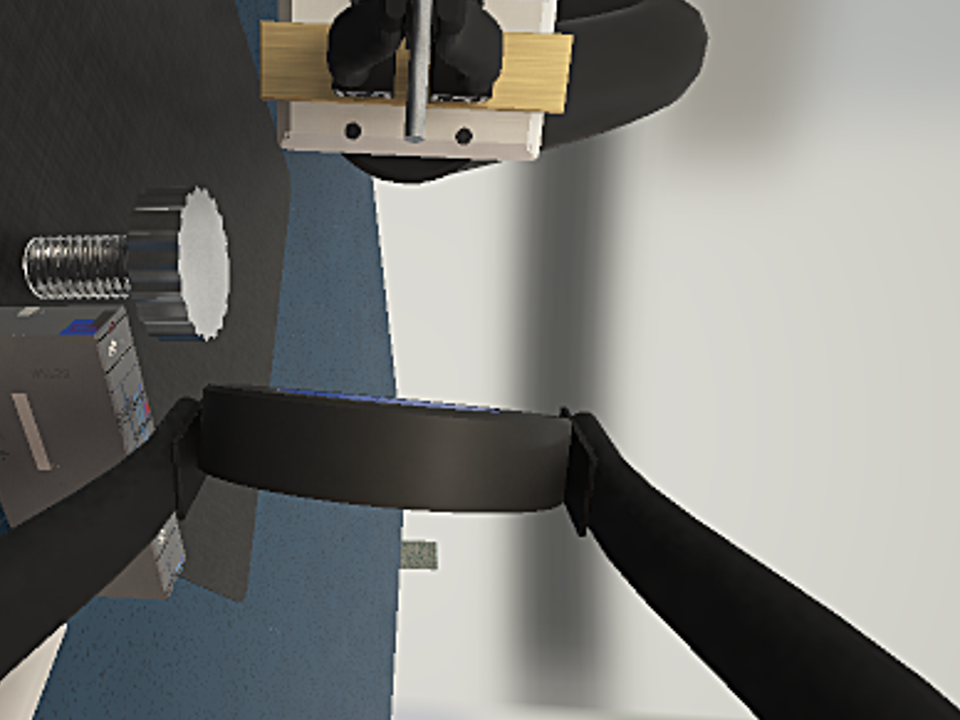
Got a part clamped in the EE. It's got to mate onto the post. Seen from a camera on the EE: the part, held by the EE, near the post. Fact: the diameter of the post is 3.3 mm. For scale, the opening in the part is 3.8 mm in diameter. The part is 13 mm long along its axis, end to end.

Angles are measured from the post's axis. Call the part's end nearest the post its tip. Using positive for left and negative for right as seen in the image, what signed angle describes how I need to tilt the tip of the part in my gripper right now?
2°
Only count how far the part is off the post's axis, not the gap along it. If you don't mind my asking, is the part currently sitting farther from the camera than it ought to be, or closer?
closer
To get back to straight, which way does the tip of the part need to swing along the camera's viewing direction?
Away from the camera
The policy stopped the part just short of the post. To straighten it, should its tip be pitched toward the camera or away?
Its tip should be pitched away from the camera.
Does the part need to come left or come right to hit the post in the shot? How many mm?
Right, 1.8 mm
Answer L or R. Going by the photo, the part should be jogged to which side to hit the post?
R
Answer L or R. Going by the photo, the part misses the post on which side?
L
